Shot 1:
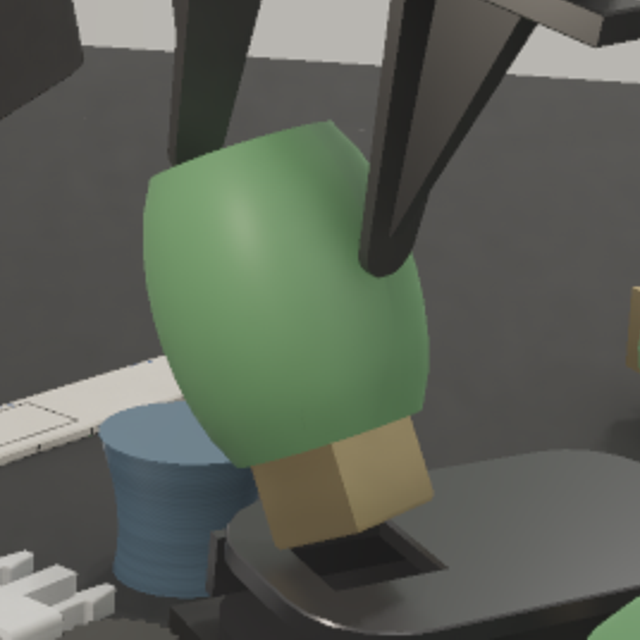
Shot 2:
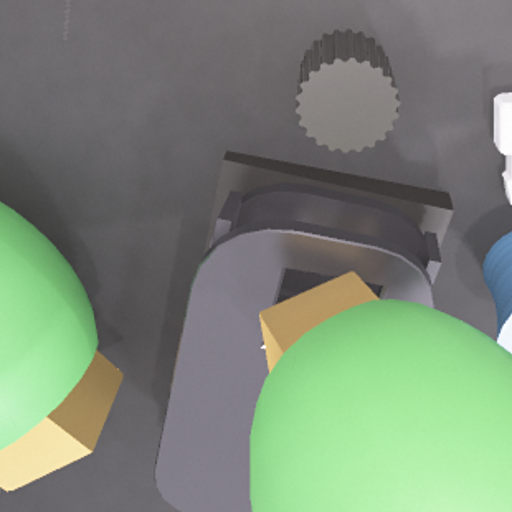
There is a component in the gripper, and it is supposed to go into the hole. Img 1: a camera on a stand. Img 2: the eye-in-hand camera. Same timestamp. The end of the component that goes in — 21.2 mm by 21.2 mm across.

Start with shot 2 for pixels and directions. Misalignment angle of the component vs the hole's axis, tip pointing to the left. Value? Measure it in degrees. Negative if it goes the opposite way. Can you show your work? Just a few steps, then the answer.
Tip at (311, 327)
30 mm back along its center line: (383, 427)
If it were straight, that would be at (292, 460)
The difference has a component of 86.9 px to the right
At about 5.84 px/mm, that's 86.9 / 5.84 = 14.9 mm
Its back end leans asin(14.9 / 30) = 30° that way, so its tip points to the left
Final answer: 30

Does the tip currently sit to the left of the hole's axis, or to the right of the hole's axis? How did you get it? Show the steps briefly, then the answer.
Tip at (311, 327), hole at (323, 317)
Gap along the axis ≈ 6.9 mm
Pushed straight in, it lands at (314, 305)
Its miss has a component of 10.1 px to the left
Scale that way ≈ 4.4 px/mm
Offset = 10.1 / 4.4 = 2.3 mm
Final answer: Left

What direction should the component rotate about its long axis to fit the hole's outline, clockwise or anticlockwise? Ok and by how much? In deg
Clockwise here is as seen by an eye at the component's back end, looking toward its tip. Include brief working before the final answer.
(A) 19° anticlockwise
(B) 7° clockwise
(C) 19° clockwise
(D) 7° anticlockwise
Across its tip, its midline runs from (266, 349) to (352, 307)
Matched to the hole, that would run from (267, 336) to (351, 319)
So it's rolled about 19° anticlockwise
Final answer: C

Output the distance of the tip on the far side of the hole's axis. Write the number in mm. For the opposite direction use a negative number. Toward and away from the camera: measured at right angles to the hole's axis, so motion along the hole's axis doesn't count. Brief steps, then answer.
Shot 2: tip at (311, 327), hole at (323, 317)
Shot 1: tip at (356, 525), hole at (359, 550)
Let g be the gap along the axis, d the offset away from shot 2's camera, and s the offset to the right in shot 2
s ≈ -2.3 mm
In shot 2 it looks 2.2 mm out along the axis: 0.68 g + 0.73 d + 0.01 s = 2.2
In shot 1 it looks -1.1 mm across the axis (right is positive): 0.76 d - 0.65 s = -1.1
Solving: g = 6.9 mm, d = -3.4 mm
Final answer: -3.4

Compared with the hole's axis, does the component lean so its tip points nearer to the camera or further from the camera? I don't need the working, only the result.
Further

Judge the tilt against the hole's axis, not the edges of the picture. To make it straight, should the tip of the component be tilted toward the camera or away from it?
The tip should be tilted 7° toward the camera.
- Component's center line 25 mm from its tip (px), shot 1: (315, 390)
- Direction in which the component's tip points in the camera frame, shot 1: [0.30, 0.95, -0.10]
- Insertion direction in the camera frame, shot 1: [-0.10, 0.97, 0.23]
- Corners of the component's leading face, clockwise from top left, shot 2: (260, 311), (349, 271), (355, 341), (272, 384)
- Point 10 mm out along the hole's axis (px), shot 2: (319, 350)
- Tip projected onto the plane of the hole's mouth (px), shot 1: (352, 559)
